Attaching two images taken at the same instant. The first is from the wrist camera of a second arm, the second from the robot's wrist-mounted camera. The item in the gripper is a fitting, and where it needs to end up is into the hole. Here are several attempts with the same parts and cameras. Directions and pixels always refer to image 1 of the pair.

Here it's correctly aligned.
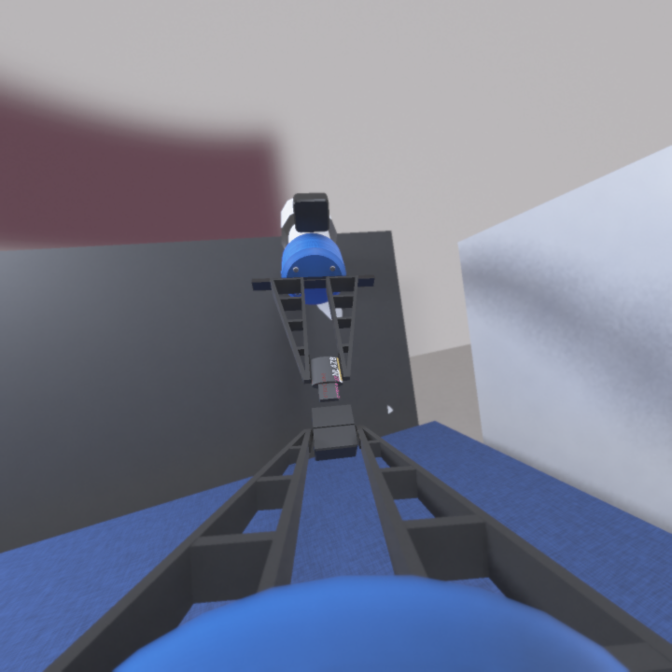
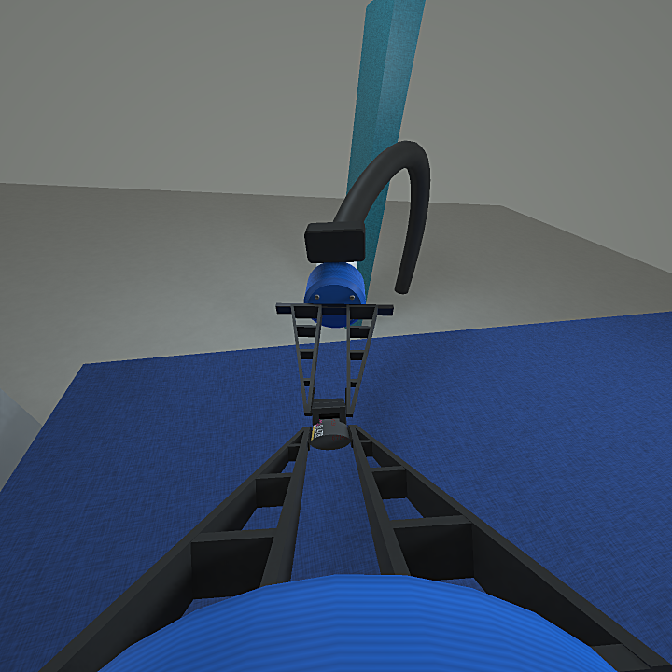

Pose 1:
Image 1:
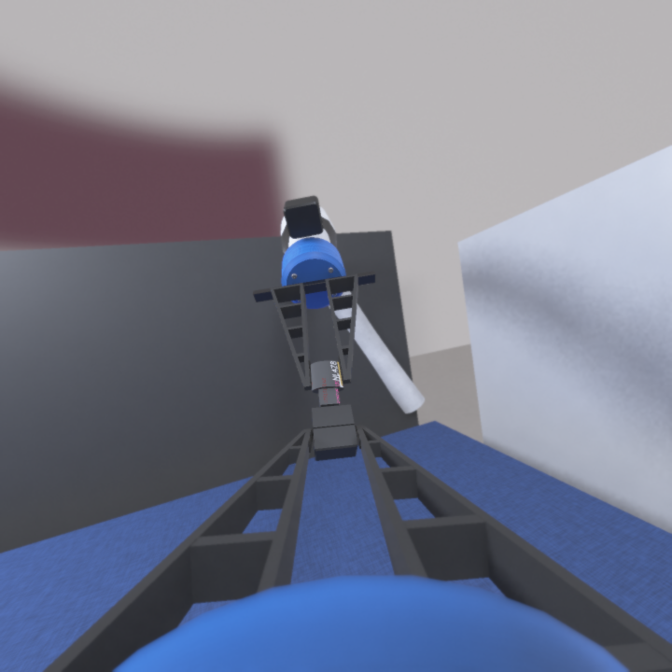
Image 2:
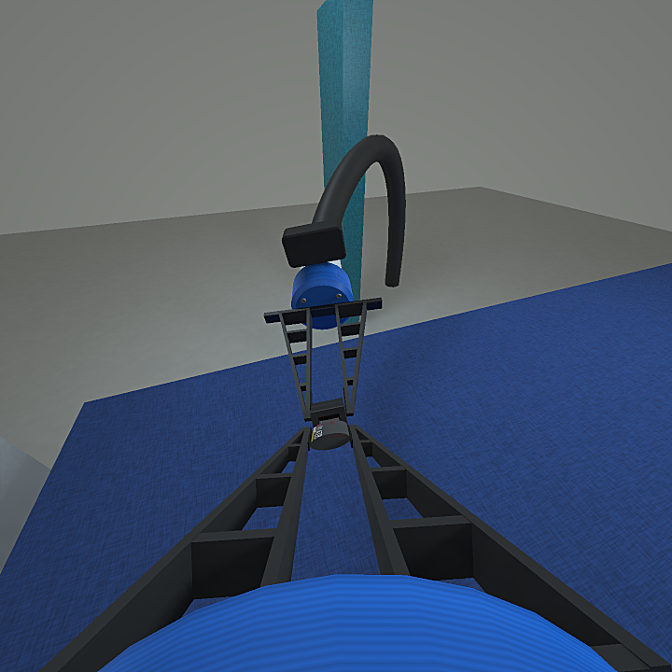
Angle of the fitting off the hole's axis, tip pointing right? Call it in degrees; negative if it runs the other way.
0
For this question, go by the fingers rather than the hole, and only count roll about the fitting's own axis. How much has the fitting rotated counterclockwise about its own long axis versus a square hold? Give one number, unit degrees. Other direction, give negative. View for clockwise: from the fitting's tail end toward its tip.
8
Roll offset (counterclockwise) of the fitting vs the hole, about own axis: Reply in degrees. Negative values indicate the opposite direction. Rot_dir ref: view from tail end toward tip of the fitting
0
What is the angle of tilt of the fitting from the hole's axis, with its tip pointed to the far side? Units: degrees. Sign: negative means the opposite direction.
0
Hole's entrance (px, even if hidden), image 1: (331,412)
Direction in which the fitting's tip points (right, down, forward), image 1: [0.12, 0.68, -0.73]
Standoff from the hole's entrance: 4.5 mm

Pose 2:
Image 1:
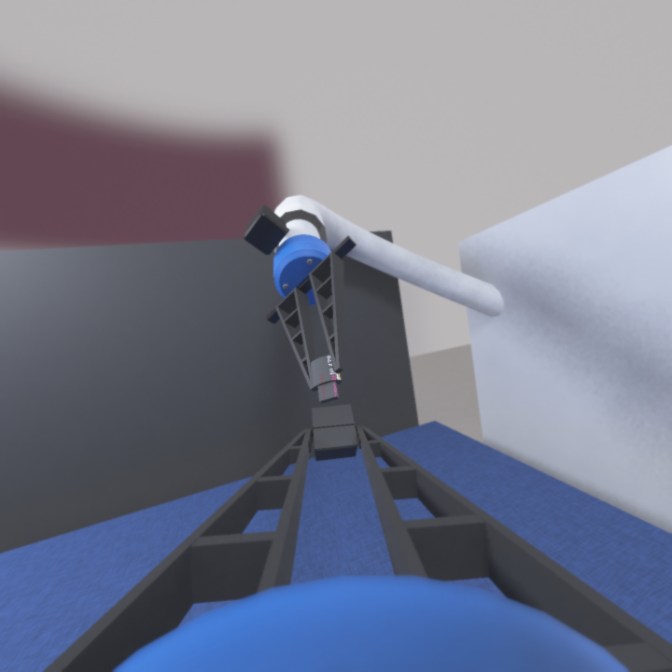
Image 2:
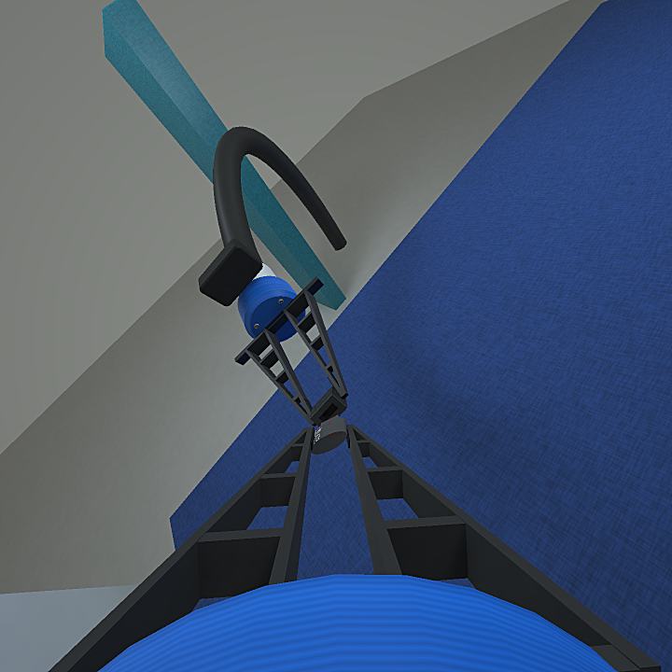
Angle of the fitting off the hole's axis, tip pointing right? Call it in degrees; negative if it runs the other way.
0
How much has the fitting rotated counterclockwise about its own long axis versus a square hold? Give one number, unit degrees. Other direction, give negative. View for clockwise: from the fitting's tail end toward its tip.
25
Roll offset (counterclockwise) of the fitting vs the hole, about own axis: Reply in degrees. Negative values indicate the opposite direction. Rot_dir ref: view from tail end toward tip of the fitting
-20
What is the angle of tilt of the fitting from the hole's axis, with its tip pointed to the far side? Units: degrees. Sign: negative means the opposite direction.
2
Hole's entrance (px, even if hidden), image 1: (331,412)
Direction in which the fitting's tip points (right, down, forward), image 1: [0.13, 0.70, -0.71]
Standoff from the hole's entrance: 9.8 mm

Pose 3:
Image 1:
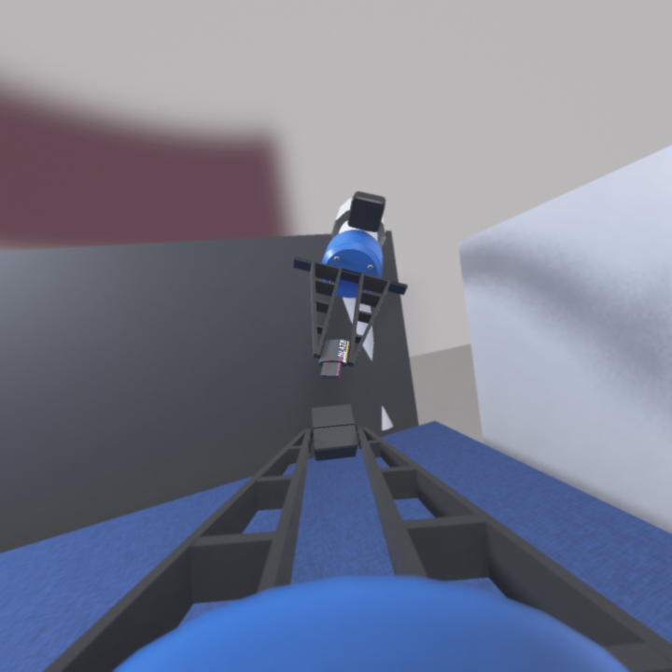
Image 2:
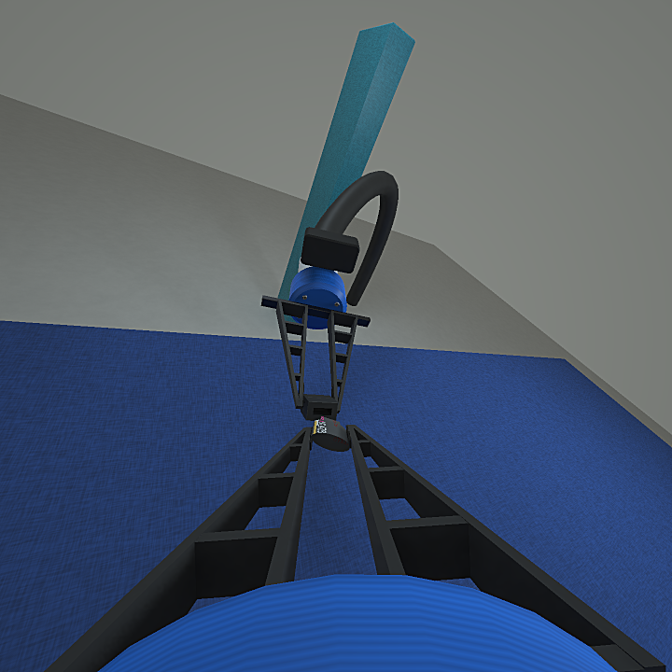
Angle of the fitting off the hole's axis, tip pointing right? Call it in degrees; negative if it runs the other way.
-15
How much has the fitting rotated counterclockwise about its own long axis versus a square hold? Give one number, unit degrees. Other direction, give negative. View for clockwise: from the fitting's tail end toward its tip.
-20
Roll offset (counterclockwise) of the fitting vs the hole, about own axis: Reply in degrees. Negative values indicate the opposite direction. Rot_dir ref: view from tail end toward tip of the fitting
-11
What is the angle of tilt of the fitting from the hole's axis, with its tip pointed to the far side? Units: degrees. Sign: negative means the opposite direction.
-2
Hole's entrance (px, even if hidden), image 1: (331,412)
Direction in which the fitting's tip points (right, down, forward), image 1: [-0.14, 0.66, -0.74]
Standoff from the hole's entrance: 24.5 mm

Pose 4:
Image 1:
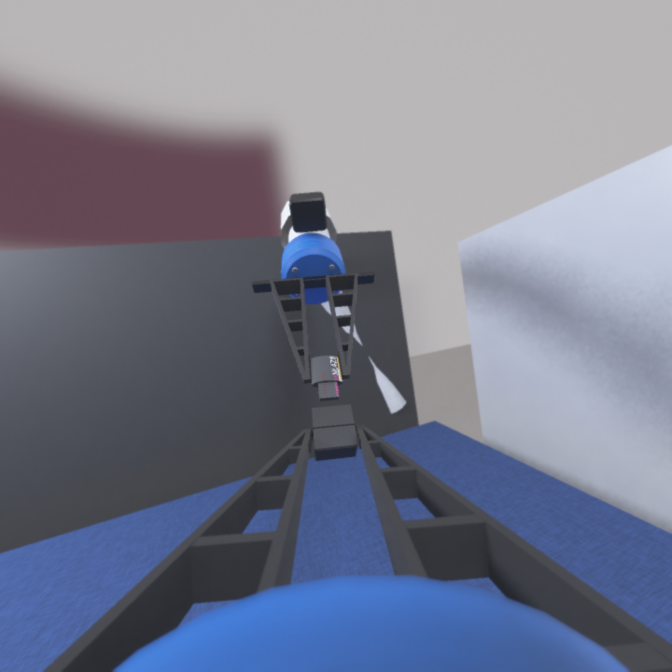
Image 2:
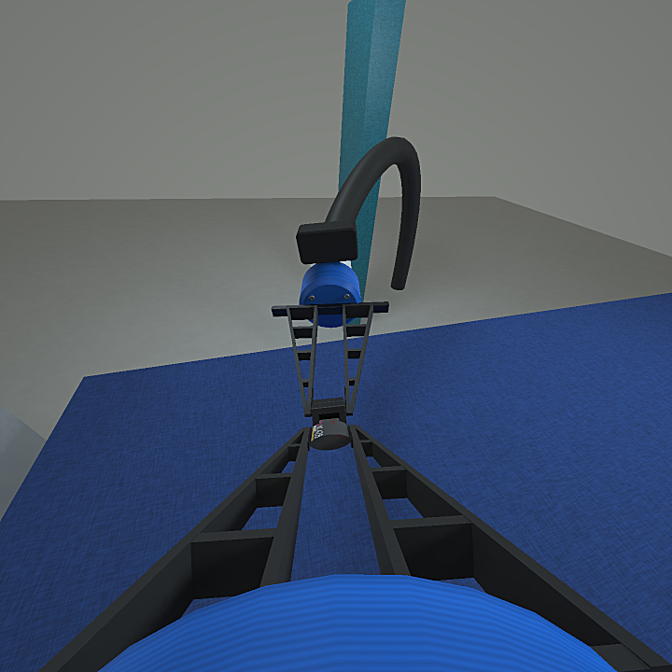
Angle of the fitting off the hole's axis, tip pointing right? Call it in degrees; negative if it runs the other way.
0
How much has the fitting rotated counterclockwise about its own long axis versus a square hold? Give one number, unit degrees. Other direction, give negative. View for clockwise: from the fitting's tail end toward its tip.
3
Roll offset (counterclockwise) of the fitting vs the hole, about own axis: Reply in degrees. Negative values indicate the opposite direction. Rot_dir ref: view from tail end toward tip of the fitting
0
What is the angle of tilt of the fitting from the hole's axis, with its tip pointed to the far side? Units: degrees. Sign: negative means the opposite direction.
0
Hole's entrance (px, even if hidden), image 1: (331,412)
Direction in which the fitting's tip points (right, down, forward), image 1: [0.13, 0.68, -0.73]
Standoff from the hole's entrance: 8.8 mm
